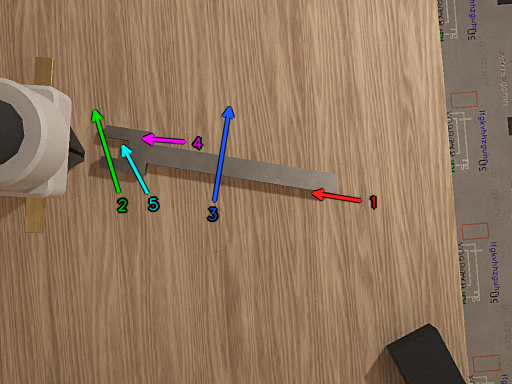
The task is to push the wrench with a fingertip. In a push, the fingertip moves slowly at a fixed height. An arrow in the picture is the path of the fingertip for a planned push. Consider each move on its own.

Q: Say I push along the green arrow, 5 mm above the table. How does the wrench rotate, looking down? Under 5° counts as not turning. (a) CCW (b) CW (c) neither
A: b

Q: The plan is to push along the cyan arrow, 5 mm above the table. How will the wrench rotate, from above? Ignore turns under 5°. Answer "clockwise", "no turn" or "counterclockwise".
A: clockwise

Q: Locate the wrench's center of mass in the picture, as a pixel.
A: (209, 163)
